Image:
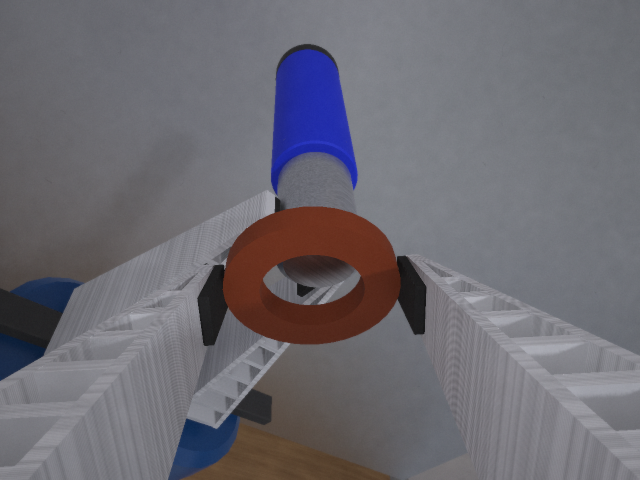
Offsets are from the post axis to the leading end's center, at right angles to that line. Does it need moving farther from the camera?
Yes.
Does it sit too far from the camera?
No.
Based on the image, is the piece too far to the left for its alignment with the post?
Yes
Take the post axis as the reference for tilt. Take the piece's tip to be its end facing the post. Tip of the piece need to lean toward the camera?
Yes
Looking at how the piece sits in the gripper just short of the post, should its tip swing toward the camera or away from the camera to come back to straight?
Its tip should swing 2° toward the camera.
